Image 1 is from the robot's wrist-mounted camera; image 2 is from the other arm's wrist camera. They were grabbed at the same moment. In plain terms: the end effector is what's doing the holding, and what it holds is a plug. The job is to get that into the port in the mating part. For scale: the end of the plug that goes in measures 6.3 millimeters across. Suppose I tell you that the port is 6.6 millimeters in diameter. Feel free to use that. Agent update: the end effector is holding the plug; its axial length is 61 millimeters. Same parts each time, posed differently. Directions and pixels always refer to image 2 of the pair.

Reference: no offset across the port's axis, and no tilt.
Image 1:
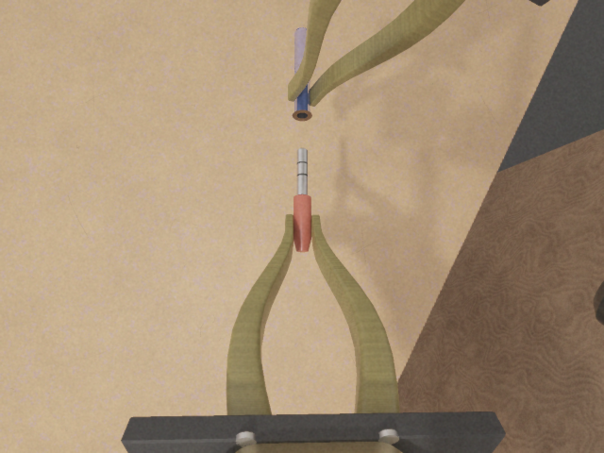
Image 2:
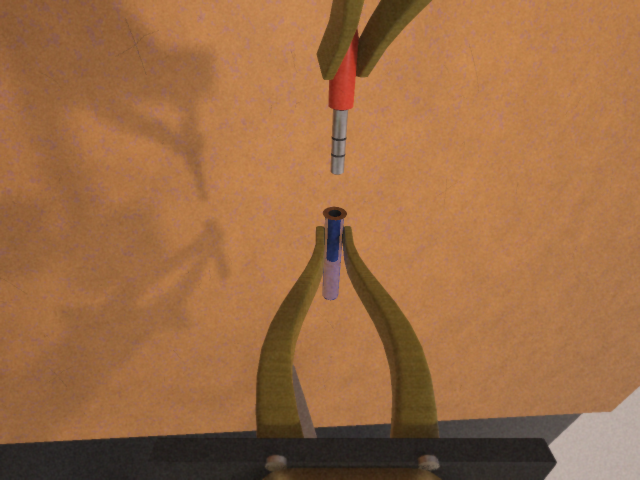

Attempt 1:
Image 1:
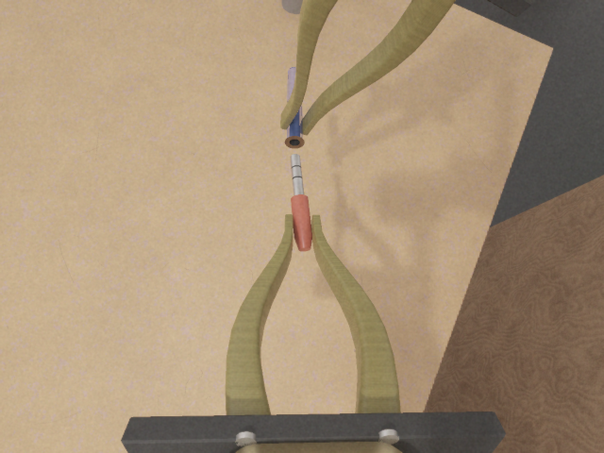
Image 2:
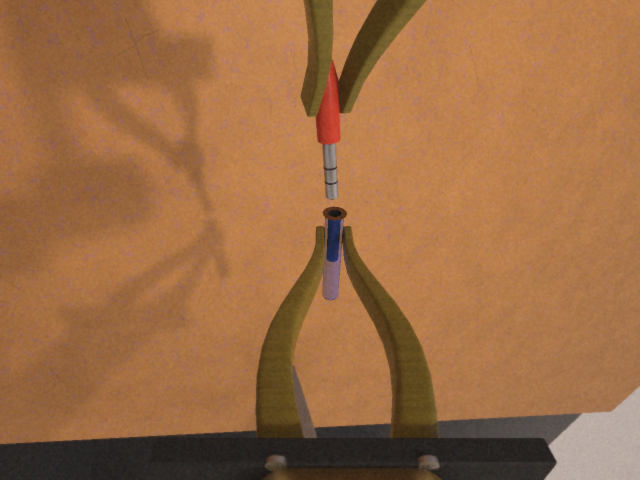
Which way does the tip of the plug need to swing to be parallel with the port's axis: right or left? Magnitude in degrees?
5 degrees left
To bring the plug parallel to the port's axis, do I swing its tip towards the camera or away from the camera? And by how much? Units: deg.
1 degree towards
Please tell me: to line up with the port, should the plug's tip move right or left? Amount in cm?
0.18 cm right
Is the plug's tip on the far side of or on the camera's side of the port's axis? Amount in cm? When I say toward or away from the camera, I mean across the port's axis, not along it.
0.33 cm to the far side
